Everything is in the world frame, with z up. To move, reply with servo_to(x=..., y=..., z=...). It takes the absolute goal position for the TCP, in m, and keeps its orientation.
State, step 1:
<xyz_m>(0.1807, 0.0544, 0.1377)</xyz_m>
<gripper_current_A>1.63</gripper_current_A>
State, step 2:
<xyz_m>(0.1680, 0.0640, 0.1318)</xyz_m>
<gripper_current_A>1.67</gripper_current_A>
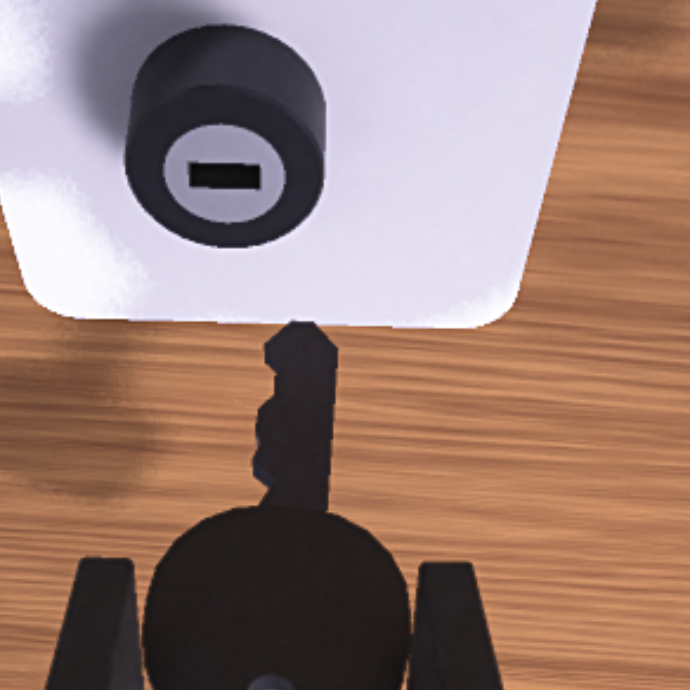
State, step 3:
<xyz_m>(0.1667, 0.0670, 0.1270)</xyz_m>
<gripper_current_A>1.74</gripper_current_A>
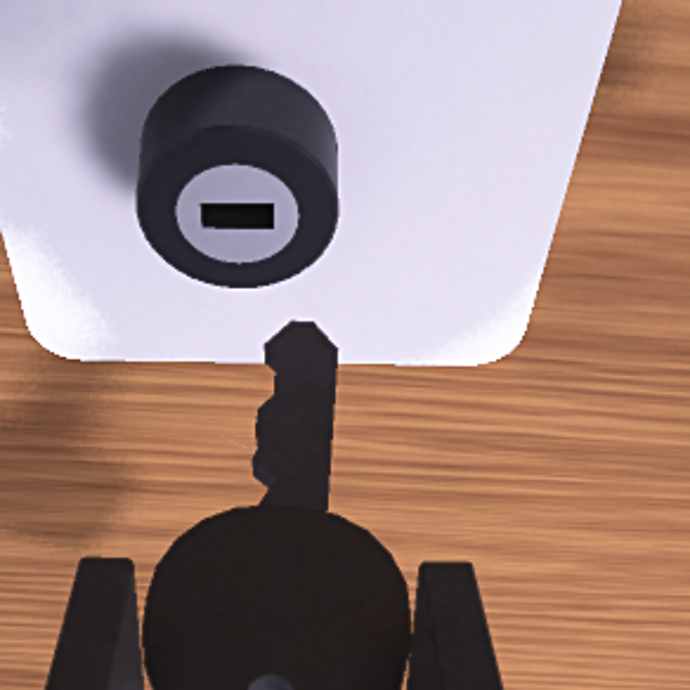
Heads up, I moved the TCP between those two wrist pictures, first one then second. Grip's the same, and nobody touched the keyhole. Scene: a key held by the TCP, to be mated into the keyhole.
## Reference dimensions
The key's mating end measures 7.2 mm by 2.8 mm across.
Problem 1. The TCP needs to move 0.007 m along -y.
servo_to(x=0.1667, y=0.0600, z=0.1270)
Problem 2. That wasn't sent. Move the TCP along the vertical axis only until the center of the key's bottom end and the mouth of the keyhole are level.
servo_to(x=0.1667, y=0.0670, z=0.1072)
